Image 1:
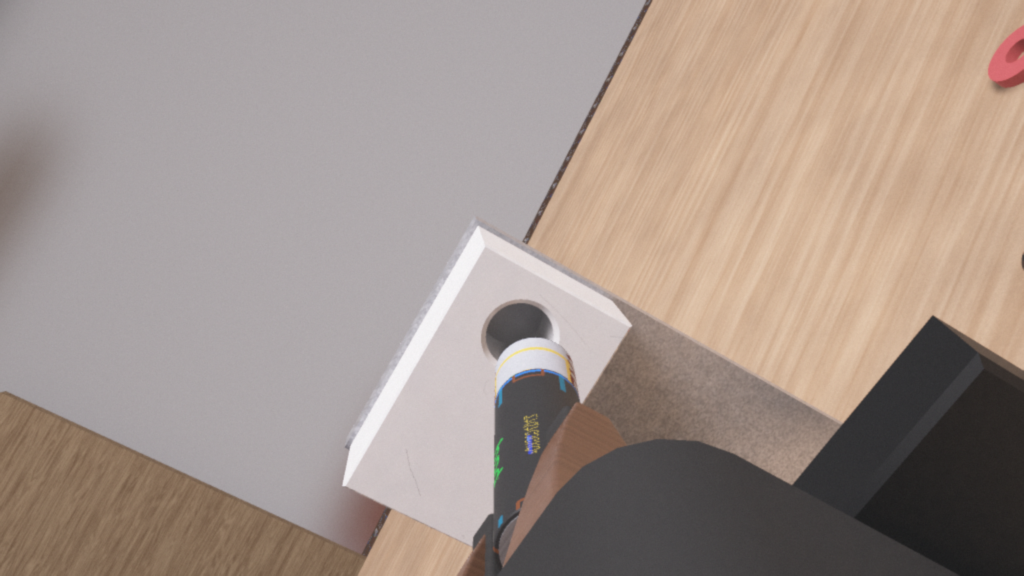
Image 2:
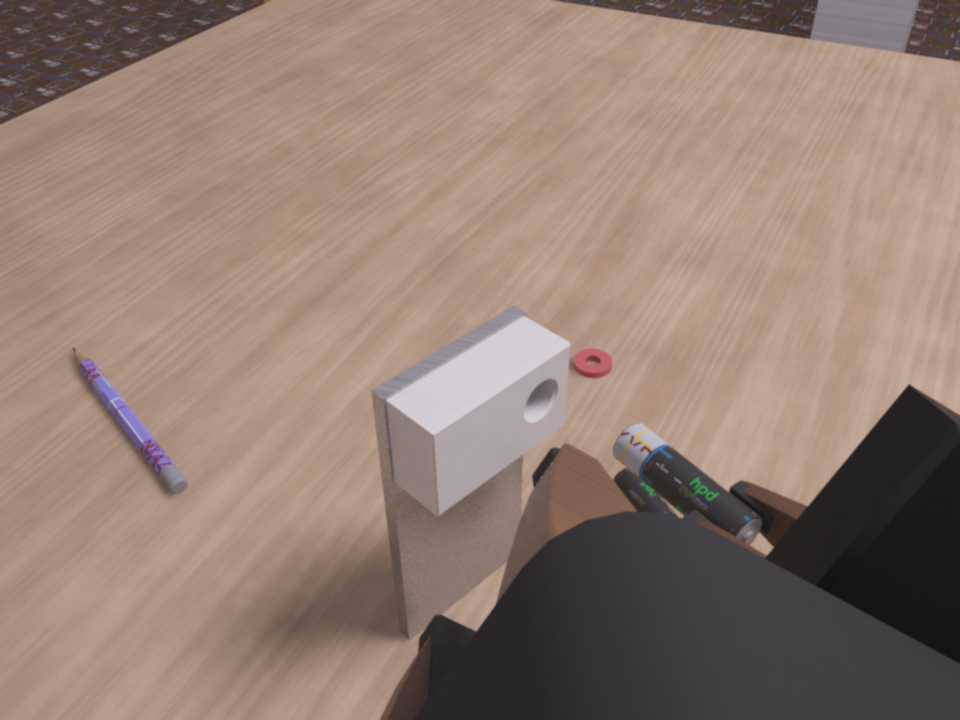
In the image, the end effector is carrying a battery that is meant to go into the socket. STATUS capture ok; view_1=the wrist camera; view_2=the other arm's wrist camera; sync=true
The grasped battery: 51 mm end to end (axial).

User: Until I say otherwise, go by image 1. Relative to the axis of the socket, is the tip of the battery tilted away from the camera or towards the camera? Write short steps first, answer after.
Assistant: If it were straight, the battery would be seen about 21° from end-on
It's seen about 27° from end-on
Its back end leans 27 - 21 = 6° away from the camera, so its tip points towards the camera
So: Towards

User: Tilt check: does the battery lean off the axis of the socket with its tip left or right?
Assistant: Right

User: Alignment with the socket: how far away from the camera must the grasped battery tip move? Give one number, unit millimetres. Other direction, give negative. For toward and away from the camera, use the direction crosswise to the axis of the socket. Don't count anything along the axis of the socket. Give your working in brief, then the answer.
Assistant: Image 1: tip at [534, 372], socket at [520, 337]
Image 2: tip at [628, 440], socket at [541, 400]
Let g be the gap along the axis, d the offset away from image 1's camera, and s the offset to the right in image 1
s ≈ 0.3 mm
In image 1 it looks 6.8 mm out along the axis: 0.31 g + 0.95 d = 6.8
In image 2 it looks 30.9 mm out along the axis: 0.87 g + 0.08 d + 0.49 s = 30.9
Solving: g = 35.8 mm, d = -4.5 mm
So: 4.5
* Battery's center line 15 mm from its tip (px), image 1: [538, 413]
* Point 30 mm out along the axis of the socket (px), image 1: [537, 384]
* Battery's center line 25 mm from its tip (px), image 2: [684, 485]
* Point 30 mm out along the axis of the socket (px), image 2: [607, 443]
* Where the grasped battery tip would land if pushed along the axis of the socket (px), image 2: [547, 389]
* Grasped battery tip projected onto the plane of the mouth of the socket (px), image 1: [515, 318]

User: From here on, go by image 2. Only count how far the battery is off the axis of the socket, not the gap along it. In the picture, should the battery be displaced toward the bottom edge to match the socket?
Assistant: Yes

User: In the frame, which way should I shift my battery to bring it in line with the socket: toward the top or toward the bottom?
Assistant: bottom
